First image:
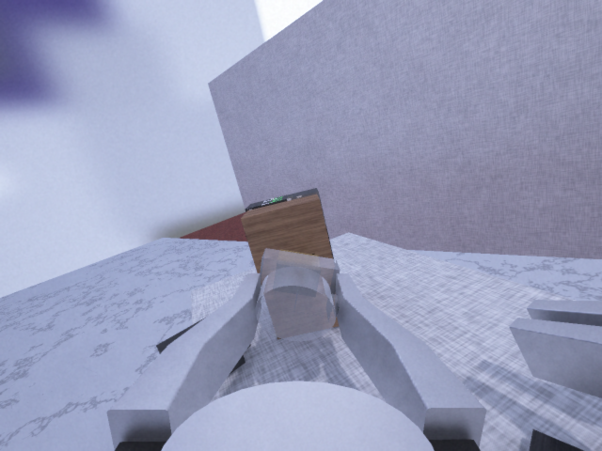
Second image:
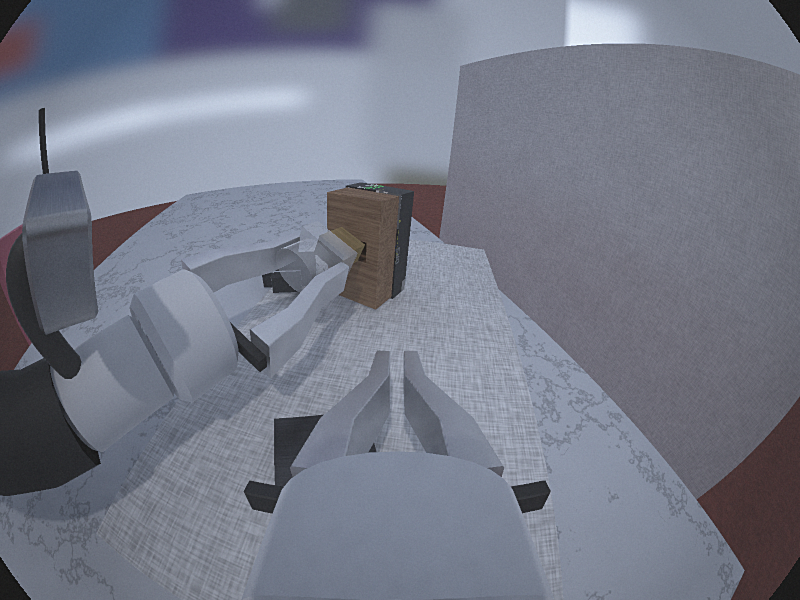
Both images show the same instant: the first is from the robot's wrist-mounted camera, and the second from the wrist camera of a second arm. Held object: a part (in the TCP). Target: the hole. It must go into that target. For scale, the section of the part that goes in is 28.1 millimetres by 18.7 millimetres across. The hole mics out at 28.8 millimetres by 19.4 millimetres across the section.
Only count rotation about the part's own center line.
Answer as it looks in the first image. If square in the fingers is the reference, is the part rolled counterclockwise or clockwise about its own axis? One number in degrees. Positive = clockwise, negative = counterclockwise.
10
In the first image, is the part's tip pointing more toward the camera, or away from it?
Away
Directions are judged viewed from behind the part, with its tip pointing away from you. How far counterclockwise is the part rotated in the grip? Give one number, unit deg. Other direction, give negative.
-10
